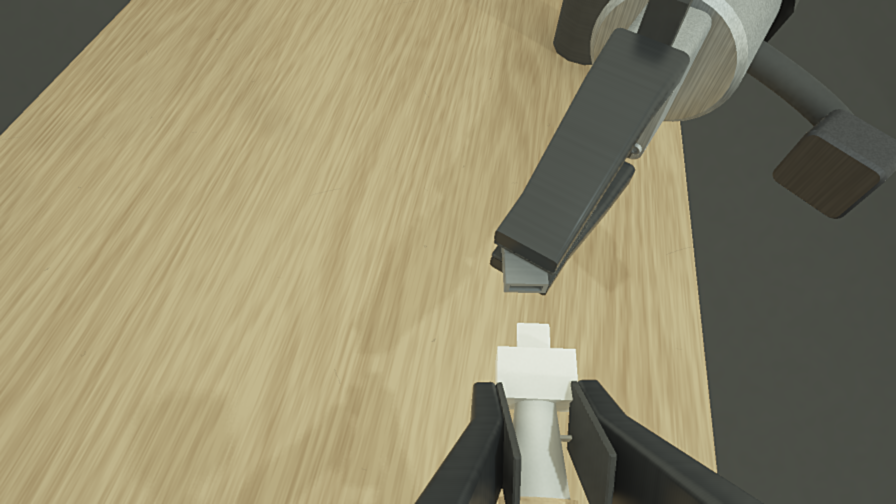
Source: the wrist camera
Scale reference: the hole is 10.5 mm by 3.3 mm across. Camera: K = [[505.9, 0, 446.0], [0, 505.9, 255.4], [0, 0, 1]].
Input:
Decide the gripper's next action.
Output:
Tilt the gripped component's rear end 3 degrees to the right, pivoting on its tip. Turn it 3 degrees clockwise, as seen from its rear end. Move the gripped component 1.2 mm to the left and 3.5 mm nearer to the camera. Then slide it straight in.
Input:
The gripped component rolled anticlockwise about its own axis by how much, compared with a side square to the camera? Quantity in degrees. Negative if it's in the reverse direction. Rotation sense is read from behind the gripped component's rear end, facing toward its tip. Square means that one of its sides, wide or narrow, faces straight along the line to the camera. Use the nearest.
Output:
-7
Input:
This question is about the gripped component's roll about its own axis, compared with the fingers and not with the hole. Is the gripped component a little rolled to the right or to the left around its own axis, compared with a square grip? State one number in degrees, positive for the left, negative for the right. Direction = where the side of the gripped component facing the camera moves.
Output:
3
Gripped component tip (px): (532, 325)
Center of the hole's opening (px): (525, 288)
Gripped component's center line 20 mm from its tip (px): (534, 389)
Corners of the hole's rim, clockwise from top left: (509, 285), (543, 286), (541, 290), (508, 290)
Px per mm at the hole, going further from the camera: 1.4
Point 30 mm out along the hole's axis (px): (533, 382)
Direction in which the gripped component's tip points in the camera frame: [0.05, -0.88, 0.48]
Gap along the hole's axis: 11.0 mm
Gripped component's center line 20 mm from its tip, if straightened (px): (537, 389)
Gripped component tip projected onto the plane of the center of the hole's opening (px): (529, 293)
